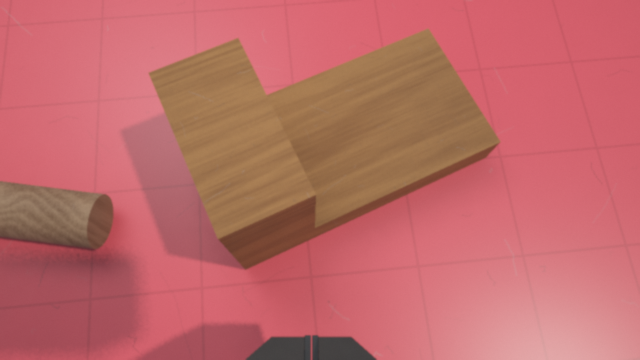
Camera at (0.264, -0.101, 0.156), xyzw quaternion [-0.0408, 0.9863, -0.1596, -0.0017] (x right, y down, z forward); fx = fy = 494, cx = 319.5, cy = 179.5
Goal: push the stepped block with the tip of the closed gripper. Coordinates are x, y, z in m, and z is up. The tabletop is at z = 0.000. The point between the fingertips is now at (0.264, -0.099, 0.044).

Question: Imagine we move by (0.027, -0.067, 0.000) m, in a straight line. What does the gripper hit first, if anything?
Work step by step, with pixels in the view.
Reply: Path of the gripper's tip: (311, 351) to (230, 69)
Height above the table: 0.044 m to 0.044 m
After 0.025 m, a finger hits the stepped block at (245, 224).
Answer: The stepped block
